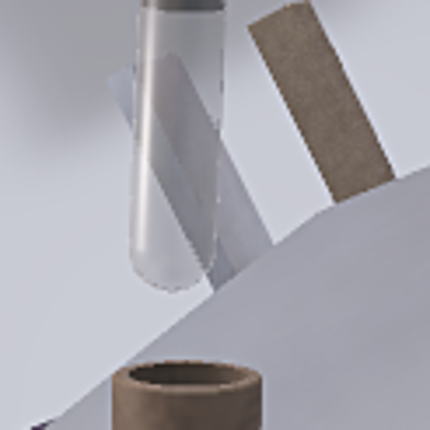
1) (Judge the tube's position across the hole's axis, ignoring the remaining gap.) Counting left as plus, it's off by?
2.8 mm

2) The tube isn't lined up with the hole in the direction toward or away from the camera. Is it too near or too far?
Too far

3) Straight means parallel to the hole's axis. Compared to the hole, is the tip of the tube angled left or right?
Left.

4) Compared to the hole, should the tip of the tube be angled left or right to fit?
Right.

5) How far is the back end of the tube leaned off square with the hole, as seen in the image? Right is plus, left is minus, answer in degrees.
1.7°
